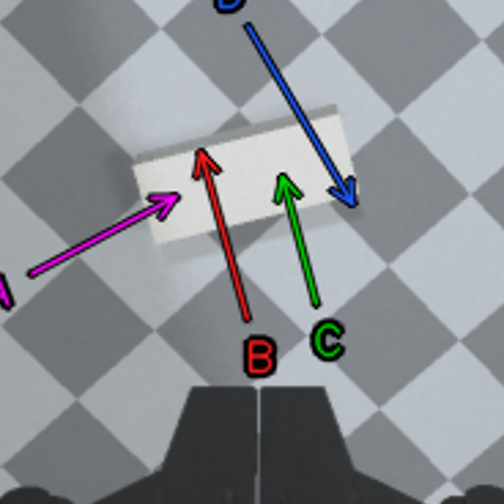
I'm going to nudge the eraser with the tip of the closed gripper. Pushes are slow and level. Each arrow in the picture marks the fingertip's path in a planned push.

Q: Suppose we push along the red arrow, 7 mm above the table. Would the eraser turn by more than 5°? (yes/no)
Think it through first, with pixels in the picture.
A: The push goes from (247, 319) to (201, 152).
In the picture, it goes mostly up.
The center of mass is at (246, 173).
The push's line passes left of the center of mass.
Pushing up, left of the center of mass, turns it clockwise.
Answer: yes
